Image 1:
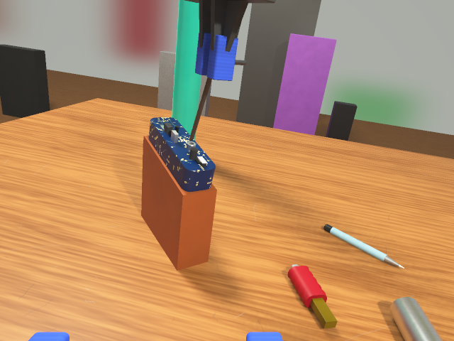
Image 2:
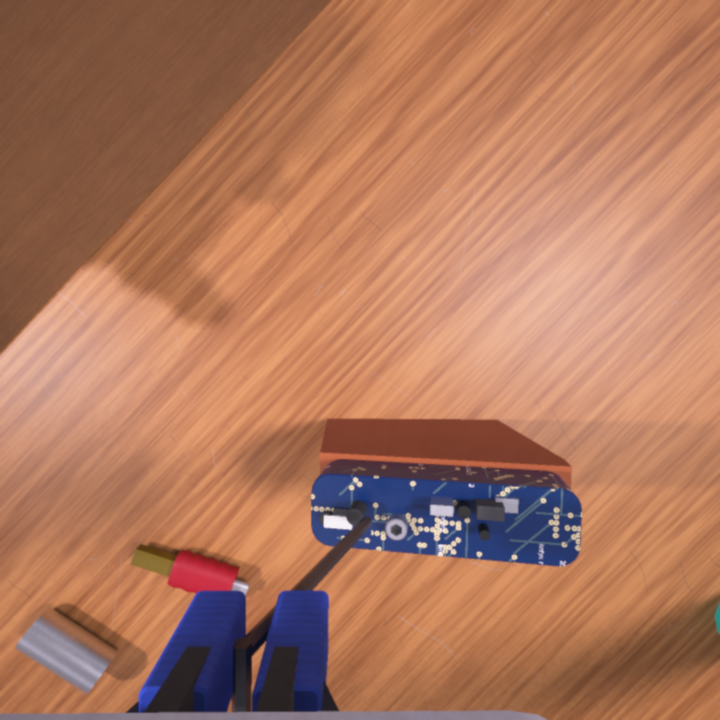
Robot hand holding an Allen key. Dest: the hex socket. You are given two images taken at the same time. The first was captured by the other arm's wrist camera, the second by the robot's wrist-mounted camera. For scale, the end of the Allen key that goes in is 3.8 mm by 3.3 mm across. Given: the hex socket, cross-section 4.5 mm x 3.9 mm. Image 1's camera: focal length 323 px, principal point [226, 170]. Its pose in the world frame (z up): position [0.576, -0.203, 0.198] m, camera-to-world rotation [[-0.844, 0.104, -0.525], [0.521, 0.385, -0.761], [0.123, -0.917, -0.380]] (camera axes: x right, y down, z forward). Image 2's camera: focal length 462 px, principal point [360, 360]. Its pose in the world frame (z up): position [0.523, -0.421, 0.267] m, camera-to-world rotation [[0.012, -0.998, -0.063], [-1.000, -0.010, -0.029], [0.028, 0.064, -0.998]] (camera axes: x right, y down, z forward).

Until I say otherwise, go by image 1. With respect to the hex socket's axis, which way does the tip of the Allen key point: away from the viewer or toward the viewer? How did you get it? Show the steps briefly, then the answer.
If it were straight, the Allen key would be seen about 63° from end-on
It's seen about 52° from end-on
Its back end leans 63 - 52 = 11° toward the viewer, so its tip points away from the viewer
Answer: Away

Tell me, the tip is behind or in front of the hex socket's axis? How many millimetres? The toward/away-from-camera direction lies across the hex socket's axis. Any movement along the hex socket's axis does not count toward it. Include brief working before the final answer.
Image 1: tip at [191, 139], hex socket at [191, 143]
Image 2: tip at [367, 521], hex socket at [396, 530]
Let g be the gap along the axis, d the offset away from image 1's camera, and s the offset to the right in image 1
s ≈ -1.0 mm
In image 1 it looks 2.7 mm out along the axis: 0.88 g + 0.47 d = 2.7
In image 2 it looks -9.7 mm across the axis (right is positive): 0.94 d - 0.33 s = -9.7
Solving: g = 8.8 mm, d = -10.7 mm
Answer: In front, 10.7 mm

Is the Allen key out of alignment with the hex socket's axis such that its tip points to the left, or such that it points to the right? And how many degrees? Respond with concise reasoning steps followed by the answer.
Tip at [191, 139]
50 mm back along its center line: [207, 86]
If it were straight, that would be at [202, 80]
The difference has a component of 6.0 px to the right
At about 1.39 px/mm, that's 6.0 / 1.39 = 4.3 mm
Its back end leans asin(4.3 / 50) = 5° that way, so its tip points to the left
Answer: Left, 5 degrees

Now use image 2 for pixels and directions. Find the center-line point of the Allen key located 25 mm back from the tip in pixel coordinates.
[337, 553]

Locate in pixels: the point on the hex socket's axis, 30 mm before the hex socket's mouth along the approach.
[387, 574]

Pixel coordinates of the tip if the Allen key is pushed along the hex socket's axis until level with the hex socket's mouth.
[371, 511]

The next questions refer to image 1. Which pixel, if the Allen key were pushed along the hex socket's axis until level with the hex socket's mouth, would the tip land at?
[189, 149]
